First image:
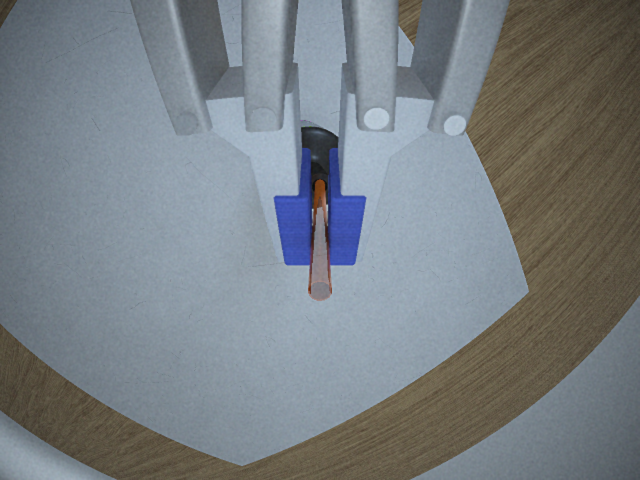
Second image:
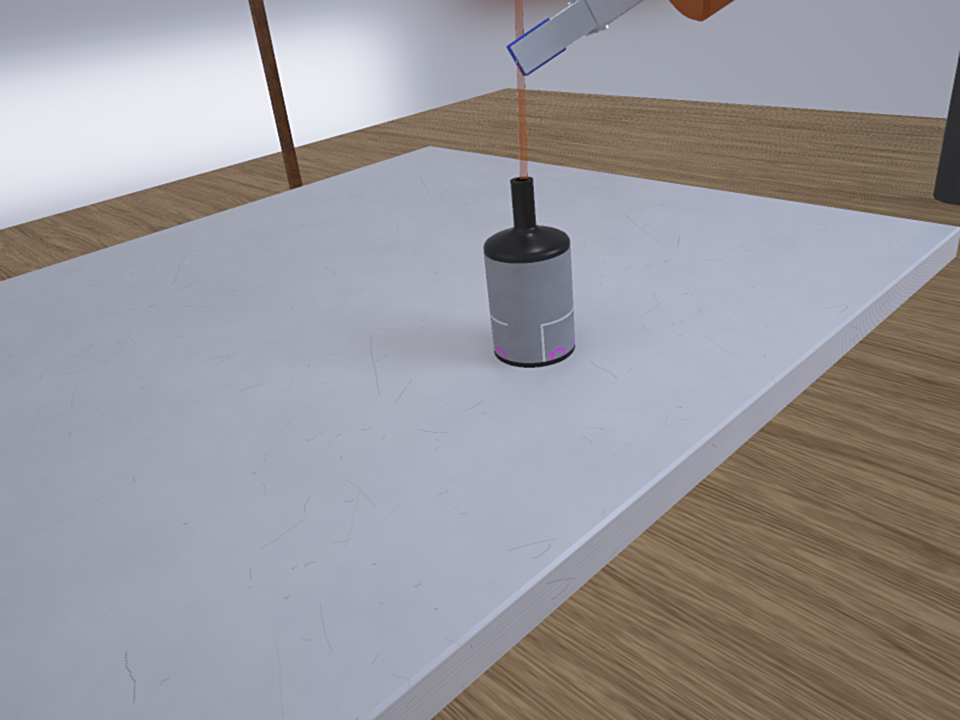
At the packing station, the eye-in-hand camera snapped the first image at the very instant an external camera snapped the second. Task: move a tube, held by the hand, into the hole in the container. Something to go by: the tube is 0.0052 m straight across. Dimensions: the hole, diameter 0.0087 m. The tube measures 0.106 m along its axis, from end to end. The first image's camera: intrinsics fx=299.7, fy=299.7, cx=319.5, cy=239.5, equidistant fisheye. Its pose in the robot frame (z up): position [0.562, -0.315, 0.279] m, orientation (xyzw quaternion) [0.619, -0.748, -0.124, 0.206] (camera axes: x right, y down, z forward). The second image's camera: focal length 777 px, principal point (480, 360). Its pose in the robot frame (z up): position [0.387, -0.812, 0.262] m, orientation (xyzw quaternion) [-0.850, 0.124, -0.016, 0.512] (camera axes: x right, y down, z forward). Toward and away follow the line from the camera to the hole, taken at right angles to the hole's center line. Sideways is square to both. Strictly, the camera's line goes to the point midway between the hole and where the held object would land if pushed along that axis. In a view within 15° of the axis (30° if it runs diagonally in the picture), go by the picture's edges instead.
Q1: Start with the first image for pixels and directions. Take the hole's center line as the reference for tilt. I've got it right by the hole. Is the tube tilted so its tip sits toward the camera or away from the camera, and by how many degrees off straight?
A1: Tip away from the camera, 7°

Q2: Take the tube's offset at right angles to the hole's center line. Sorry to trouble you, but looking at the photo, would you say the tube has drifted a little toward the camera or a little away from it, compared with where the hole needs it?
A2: toward

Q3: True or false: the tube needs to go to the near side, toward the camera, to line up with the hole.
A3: False

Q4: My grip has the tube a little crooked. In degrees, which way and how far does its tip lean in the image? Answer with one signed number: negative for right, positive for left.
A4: -6°

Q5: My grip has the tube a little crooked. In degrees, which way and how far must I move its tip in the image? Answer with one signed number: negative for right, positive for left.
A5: 6°

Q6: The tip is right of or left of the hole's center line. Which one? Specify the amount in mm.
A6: Right, 0.7 mm

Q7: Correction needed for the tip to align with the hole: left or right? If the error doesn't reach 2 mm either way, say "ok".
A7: ok
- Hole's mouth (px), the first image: (319, 186)
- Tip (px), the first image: (320, 184)
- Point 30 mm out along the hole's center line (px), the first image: (329, 204)
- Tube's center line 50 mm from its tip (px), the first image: (320, 211)
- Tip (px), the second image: (523, 178)
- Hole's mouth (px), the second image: (521, 179)
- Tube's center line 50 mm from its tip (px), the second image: (521, 96)
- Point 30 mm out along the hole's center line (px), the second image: (518, 132)
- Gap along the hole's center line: 0.6 mm
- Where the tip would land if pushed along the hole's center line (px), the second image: (523, 179)
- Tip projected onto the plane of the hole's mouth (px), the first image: (319, 184)

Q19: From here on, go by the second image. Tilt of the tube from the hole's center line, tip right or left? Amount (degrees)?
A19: Left, 3°
